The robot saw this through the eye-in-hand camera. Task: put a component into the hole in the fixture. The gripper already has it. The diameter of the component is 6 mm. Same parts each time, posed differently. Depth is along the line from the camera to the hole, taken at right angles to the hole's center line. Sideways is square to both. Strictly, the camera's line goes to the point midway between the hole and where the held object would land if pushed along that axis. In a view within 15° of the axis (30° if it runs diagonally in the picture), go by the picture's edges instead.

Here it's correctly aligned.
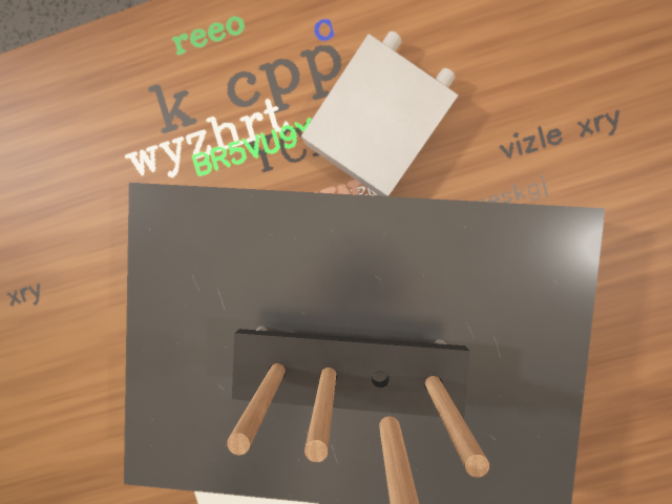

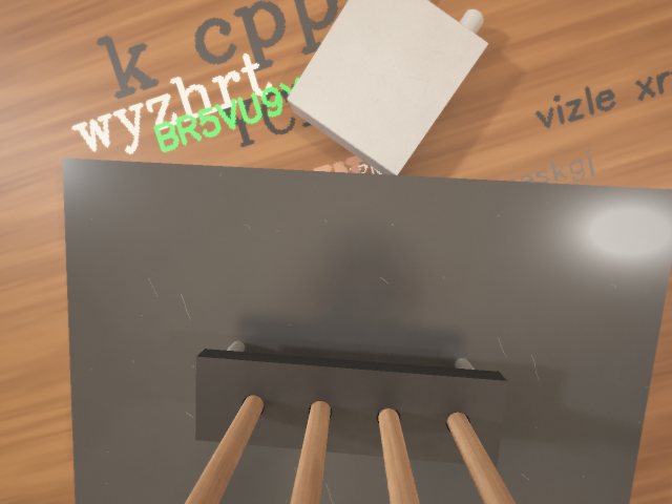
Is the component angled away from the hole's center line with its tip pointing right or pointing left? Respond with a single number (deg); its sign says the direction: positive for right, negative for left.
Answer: -0.3
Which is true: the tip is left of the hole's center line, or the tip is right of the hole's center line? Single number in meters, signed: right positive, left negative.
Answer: 0.0000
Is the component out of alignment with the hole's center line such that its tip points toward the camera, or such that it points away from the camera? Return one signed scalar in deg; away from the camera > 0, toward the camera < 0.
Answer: 0.0
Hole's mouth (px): (388, 417)

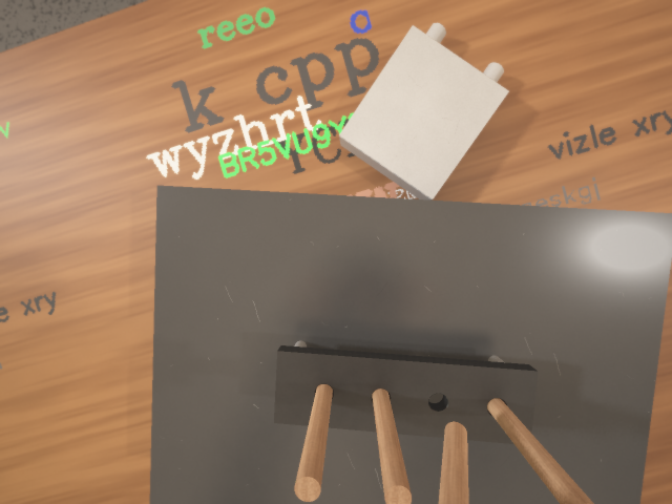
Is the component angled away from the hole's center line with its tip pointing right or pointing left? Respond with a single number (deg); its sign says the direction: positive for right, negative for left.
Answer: 16.8
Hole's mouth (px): (438, 402)

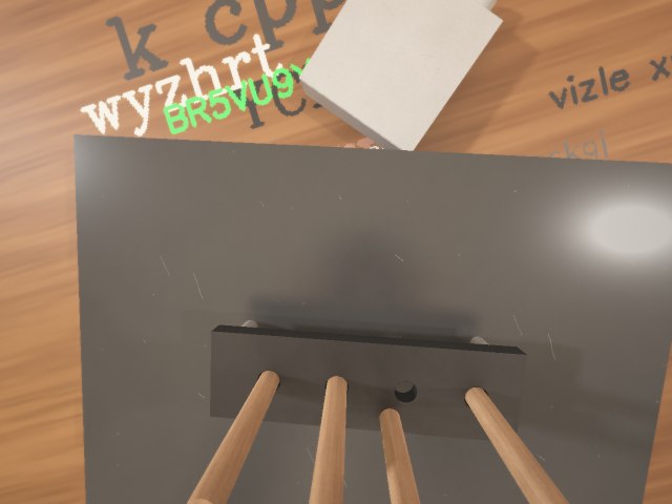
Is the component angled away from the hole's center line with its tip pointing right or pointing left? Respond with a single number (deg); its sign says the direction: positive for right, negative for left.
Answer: 0.0
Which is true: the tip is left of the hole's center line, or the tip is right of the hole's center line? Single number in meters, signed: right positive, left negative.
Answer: -0.0064
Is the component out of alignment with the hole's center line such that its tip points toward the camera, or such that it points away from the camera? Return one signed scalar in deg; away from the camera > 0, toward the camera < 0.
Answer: 0.0
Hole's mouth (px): (406, 392)

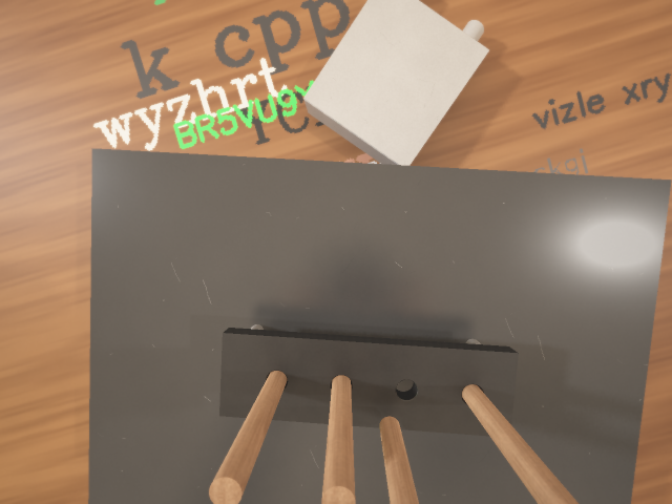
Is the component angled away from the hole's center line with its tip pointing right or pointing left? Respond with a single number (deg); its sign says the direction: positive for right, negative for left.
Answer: 1.2
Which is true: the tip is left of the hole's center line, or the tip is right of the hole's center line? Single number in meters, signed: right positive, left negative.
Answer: -0.0082
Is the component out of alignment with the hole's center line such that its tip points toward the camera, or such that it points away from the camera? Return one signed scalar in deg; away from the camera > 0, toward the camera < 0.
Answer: 0.4
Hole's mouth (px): (406, 390)

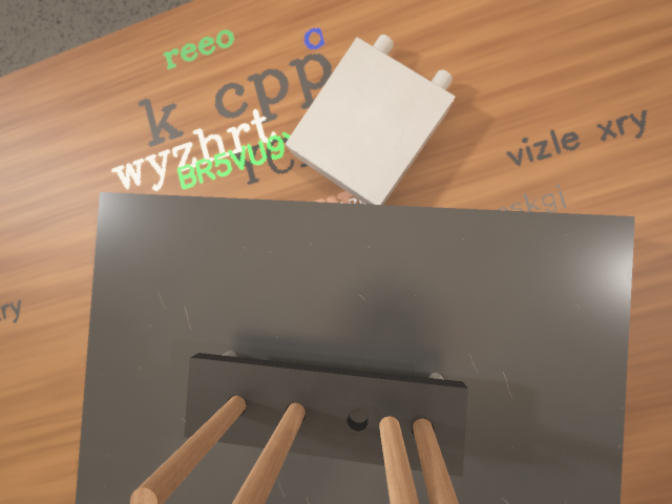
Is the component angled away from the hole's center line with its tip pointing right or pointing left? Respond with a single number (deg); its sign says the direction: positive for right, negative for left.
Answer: -4.1
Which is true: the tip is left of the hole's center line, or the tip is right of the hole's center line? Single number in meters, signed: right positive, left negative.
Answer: 0.0098
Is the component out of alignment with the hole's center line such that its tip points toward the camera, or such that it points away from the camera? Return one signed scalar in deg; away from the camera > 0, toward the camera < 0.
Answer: -4.9
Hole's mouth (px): (357, 421)

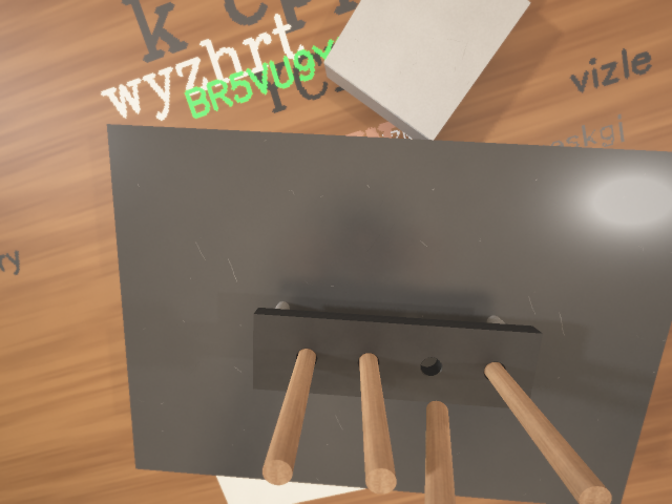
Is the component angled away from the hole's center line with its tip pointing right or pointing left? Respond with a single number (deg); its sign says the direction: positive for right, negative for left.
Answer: 12.2
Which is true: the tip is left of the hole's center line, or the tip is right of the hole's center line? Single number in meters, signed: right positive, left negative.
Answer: -0.0034
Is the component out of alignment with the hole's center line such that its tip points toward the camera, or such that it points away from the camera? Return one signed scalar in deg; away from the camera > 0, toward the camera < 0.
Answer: 6.2
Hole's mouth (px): (431, 367)

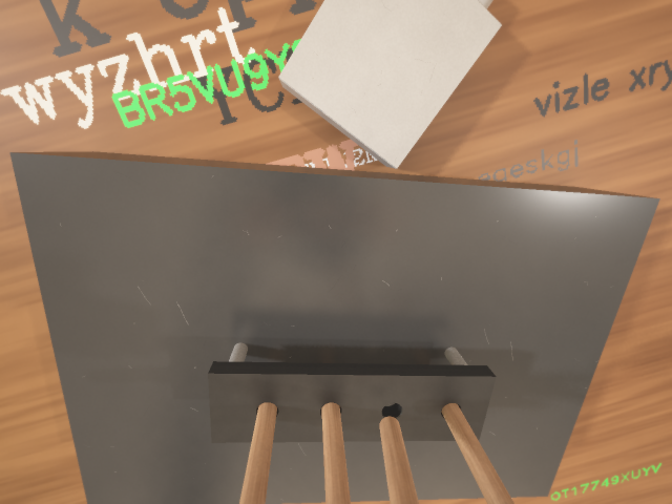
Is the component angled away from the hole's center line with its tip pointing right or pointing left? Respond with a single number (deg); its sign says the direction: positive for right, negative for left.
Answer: 2.9
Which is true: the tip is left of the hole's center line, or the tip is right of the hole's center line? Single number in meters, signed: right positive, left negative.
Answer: -0.0021
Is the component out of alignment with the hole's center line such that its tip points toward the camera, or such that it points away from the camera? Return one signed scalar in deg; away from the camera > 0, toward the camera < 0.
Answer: 15.7
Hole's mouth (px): (392, 411)
